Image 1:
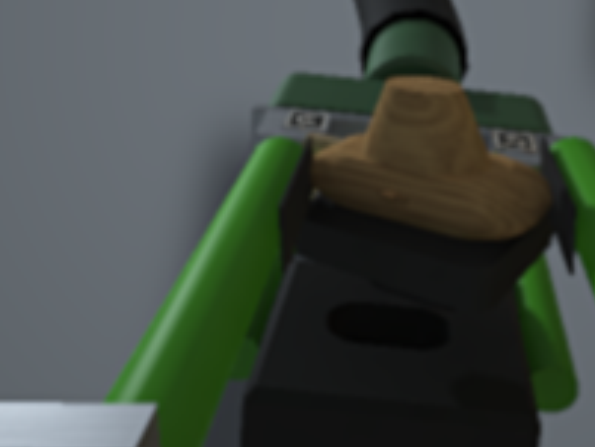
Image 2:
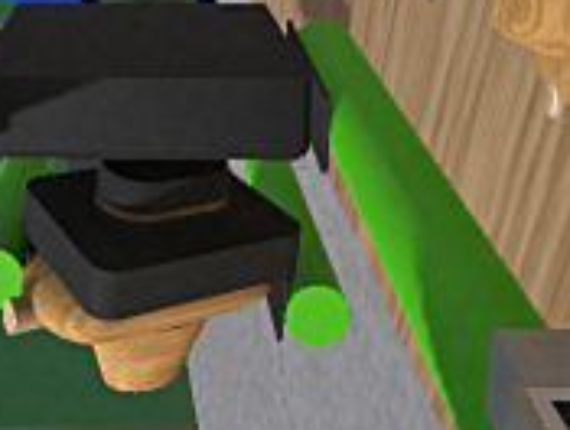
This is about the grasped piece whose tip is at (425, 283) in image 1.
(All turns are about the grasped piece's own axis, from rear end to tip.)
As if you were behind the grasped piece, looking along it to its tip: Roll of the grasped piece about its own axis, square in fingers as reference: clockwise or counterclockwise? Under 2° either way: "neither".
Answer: clockwise
